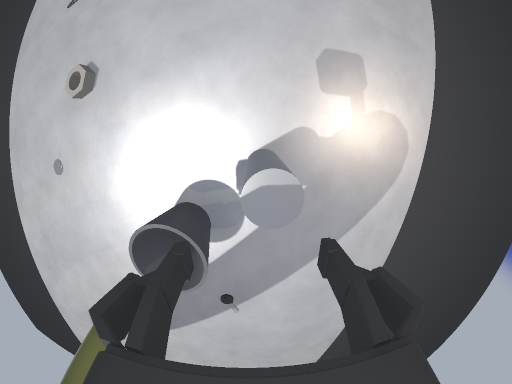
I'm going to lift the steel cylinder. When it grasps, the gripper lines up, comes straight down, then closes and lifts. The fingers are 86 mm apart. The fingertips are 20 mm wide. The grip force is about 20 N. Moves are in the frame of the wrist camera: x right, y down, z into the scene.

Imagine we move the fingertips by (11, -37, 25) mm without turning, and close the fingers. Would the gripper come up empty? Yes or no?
No

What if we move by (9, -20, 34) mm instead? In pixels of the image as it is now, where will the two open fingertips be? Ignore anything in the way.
(214, 220) and (318, 217)

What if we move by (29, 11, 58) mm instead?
(240, 249) and (328, 244)

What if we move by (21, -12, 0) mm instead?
(221, 238) and (347, 232)

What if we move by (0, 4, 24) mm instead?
(201, 251) and (309, 248)

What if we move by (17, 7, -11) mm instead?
(212, 273) and (346, 265)

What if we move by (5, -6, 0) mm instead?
(198, 247) and (326, 243)

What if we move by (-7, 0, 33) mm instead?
(195, 243) and (298, 241)

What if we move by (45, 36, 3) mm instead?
(258, 301) and (366, 288)
